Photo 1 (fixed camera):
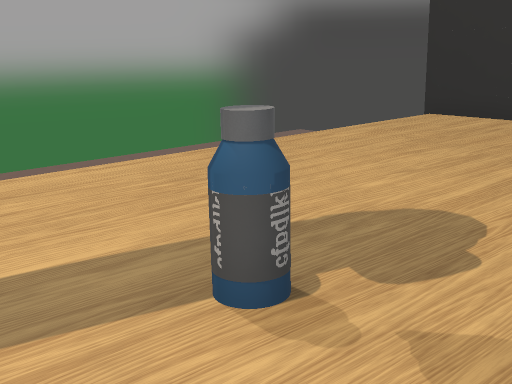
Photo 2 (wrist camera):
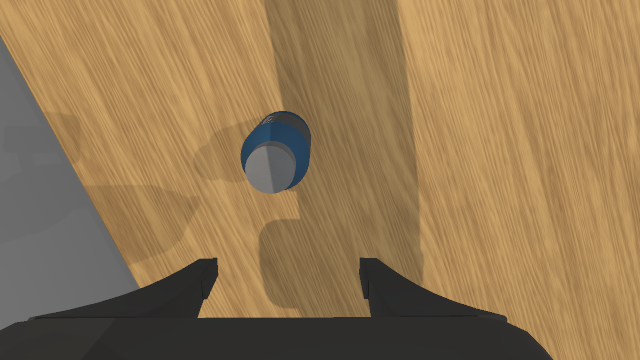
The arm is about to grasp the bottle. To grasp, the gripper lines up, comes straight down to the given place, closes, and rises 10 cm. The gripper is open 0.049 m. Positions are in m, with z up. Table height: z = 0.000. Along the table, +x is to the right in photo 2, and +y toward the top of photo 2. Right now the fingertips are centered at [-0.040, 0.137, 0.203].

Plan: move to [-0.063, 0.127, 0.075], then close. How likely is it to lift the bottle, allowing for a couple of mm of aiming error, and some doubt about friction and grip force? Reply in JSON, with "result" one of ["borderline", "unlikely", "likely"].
{"result": "unlikely"}

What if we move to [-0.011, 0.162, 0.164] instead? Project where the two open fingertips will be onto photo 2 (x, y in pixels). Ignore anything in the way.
[303, 168] and [419, 168]

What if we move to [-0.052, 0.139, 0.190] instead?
[192, 246] and [323, 246]

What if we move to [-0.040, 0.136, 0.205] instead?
[217, 270] and [359, 269]

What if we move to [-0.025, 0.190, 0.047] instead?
[288, 85] and [362, 85]

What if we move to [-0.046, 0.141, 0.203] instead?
[200, 254] and [342, 254]

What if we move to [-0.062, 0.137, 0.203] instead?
[156, 266] and [297, 265]

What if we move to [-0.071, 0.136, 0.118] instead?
[195, 195] and [286, 195]

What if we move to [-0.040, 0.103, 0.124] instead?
[254, 255] and [344, 255]
